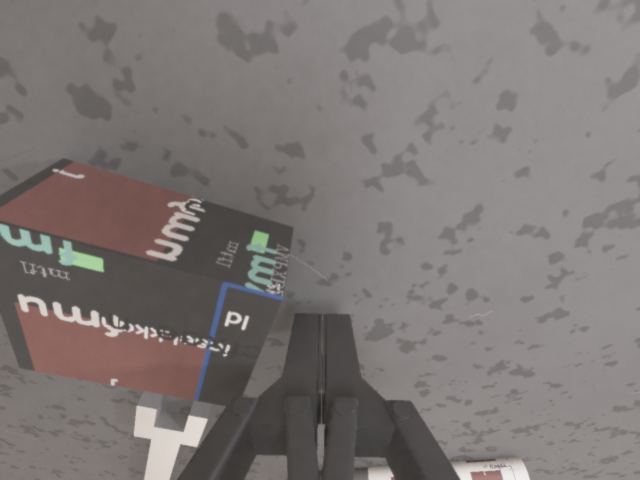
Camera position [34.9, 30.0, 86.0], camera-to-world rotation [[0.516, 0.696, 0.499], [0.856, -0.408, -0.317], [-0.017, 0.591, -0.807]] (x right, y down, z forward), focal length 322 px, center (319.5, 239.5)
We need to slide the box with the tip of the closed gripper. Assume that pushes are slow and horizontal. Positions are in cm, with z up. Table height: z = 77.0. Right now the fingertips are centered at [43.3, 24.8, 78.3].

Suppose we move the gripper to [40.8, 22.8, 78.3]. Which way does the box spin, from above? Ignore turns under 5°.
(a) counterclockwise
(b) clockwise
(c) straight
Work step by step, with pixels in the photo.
The push goes from [322, 331] to [239, 310].
In the photo, it goes mostly left.
The center of mass is at [159, 296]. Projected to the push's height, it's at [163, 289].
The push's line passes through the center of mass.
Pushing left, through the center of mass, slides it with almost no turn.
Answer: c
